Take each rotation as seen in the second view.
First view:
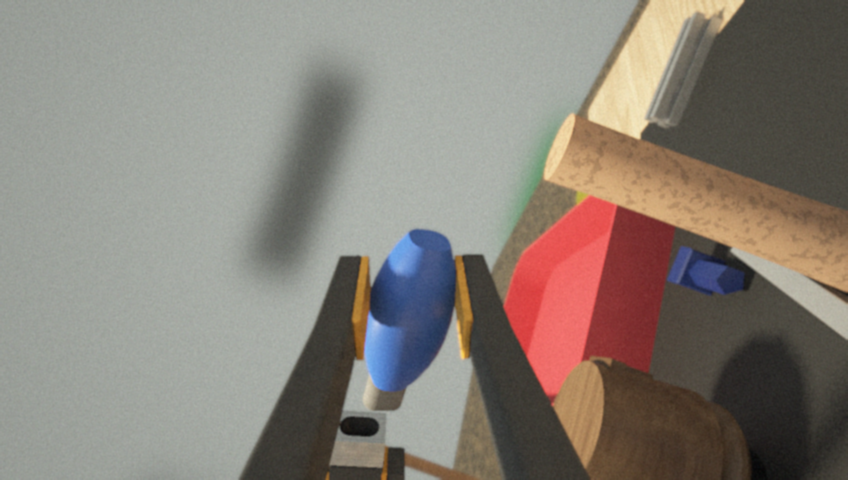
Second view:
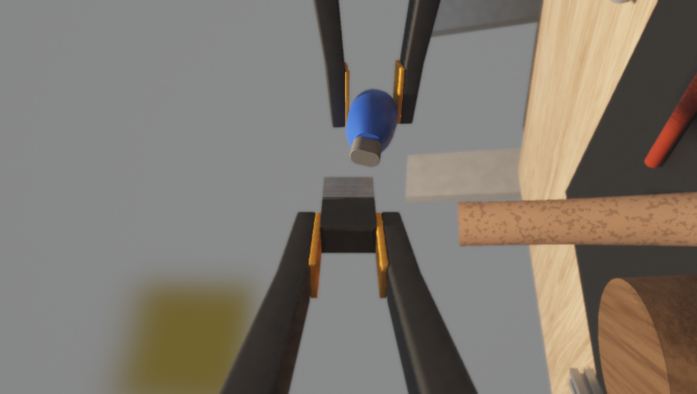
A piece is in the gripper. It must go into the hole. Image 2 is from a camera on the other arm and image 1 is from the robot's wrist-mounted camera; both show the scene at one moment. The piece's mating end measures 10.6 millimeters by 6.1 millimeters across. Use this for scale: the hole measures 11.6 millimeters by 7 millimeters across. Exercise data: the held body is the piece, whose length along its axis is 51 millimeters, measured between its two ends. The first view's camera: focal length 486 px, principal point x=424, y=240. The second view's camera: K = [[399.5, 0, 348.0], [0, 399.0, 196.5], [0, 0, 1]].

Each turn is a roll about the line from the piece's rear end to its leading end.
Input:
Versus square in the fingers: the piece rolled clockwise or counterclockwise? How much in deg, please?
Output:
Clockwise, 11°
